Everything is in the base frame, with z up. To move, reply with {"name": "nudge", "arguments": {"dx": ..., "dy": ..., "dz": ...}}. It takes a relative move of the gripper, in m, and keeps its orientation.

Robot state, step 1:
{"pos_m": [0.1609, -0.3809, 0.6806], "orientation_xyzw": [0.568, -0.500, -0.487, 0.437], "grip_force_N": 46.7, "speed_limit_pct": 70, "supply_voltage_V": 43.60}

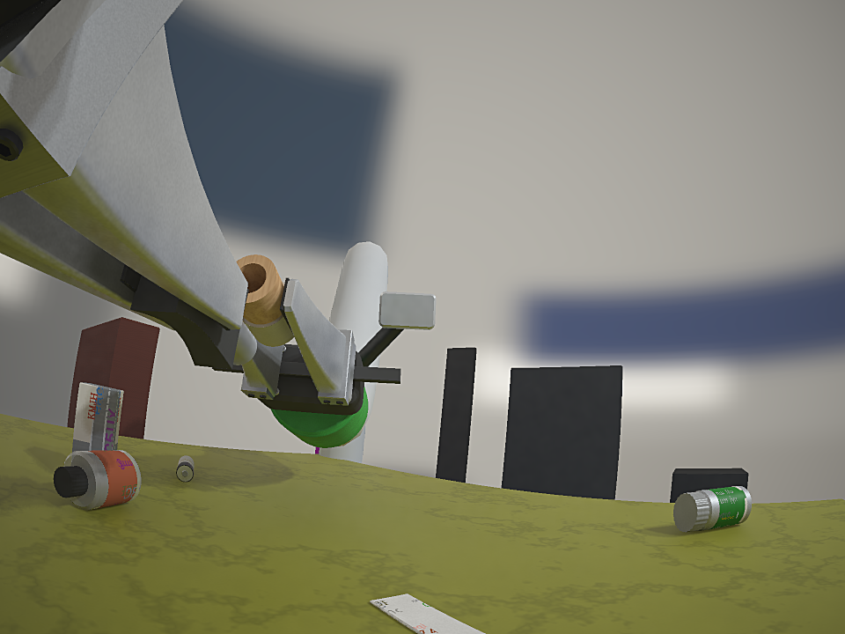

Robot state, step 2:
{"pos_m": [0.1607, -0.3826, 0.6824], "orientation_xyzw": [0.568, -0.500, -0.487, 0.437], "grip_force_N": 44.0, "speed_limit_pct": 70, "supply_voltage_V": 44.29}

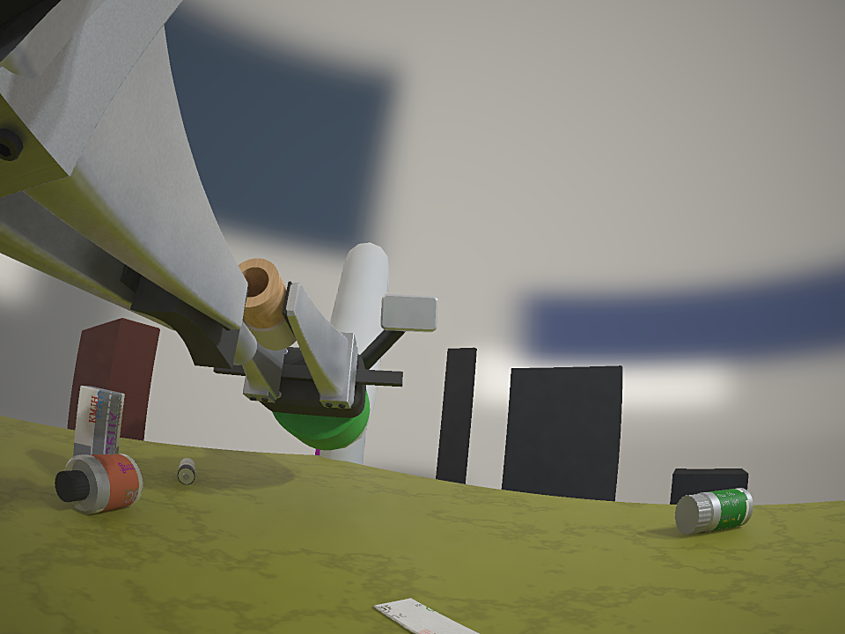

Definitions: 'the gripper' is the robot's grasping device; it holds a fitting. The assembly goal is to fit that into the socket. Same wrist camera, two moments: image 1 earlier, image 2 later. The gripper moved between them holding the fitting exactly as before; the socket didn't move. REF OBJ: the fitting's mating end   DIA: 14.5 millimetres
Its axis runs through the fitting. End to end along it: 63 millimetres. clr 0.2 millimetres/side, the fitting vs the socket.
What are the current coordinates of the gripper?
[0.1607, -0.3826, 0.6824]
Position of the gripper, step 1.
[0.1609, -0.3809, 0.6806]
